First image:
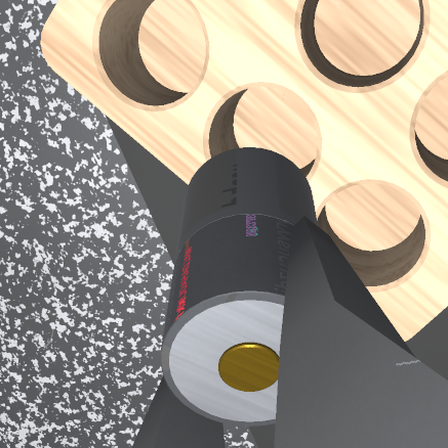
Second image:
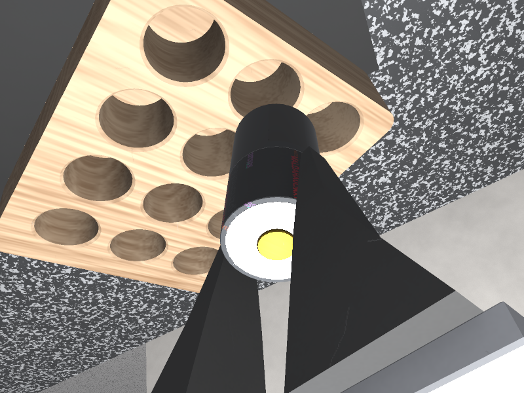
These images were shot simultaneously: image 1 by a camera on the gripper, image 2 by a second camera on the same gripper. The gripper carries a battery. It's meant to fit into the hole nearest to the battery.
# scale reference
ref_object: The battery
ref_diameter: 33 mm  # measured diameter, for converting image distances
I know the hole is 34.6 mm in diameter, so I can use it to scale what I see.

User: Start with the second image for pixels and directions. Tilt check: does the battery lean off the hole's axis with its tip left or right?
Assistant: right
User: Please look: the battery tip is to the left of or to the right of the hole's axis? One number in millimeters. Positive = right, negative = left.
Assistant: -2.7
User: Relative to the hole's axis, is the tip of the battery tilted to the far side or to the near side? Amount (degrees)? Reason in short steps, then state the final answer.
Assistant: Tip at (275, 141)
50 mm back along its center line: (276, 219)
If it were straight, that would be at (307, 240)
The difference has a component of 24.0 px to the near side
At about 1.84 px/mm, that's 24.0 / 1.84 = 13.0 mm
Its back end leans asin(13.0 / 50) = 15° that way, so its tip points to the far side
=> 15° to the far side
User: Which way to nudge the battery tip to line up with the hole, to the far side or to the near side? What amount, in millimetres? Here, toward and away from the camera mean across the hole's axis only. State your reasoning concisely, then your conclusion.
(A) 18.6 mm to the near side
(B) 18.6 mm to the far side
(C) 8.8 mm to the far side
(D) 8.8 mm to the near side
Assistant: The second image: tip at (275, 141), hole at (266, 94)
The first image: tip at (248, 206), hole at (261, 144)
Let g be the gap along the axis, d the offset away from the second image's camera, and s the offset to the right in the second image
s ≈ -2.7 mm
In the second image it looks 18.7 mm out along the axis: 0.59 g + 0.8 d + 0.01 s = 18.7
In the first image it looks 13.2 mm out along the axis: 0.25 g - 0.51 d + 0.82 s = 13.2
Solving: g = 43.7 mm, d = -8.8 mm
=> C
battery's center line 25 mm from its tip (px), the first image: (249, 259)
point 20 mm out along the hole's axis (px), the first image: (248, 157)
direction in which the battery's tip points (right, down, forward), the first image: [0.02, -0.58, 0.81]
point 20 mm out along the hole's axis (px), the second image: (275, 120)
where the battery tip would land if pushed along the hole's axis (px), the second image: (256, 81)
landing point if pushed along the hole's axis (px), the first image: (275, 170)
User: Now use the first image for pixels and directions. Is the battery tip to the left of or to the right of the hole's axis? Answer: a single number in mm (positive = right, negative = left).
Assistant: 4.8
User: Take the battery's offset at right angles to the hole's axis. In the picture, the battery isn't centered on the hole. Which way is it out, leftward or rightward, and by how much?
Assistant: Rightward, 4.8 mm
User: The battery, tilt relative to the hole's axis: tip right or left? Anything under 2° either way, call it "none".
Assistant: left
